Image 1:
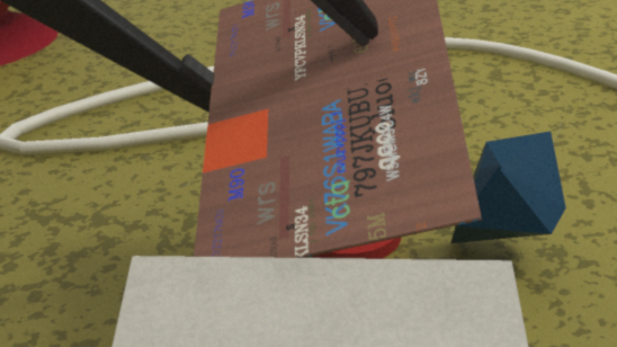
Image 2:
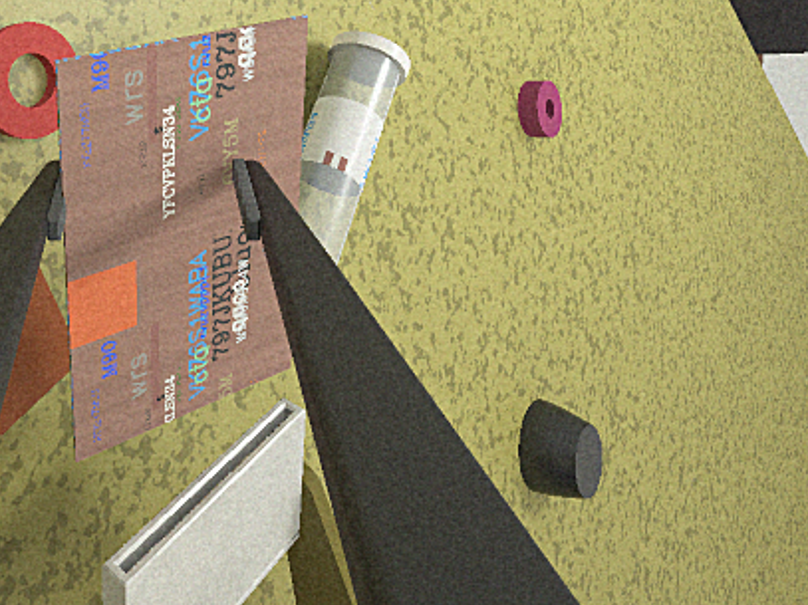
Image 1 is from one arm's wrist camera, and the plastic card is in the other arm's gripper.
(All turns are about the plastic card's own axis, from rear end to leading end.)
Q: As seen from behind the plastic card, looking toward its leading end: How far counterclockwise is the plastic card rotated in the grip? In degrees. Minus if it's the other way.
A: 28
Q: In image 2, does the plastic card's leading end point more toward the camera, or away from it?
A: Away
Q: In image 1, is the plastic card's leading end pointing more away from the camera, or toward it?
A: Toward
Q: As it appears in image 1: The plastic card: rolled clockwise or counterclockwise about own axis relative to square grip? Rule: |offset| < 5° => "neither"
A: Clockwise
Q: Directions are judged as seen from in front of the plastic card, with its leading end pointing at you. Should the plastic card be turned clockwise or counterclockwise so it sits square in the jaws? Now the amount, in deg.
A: Counterclockwise, 28°
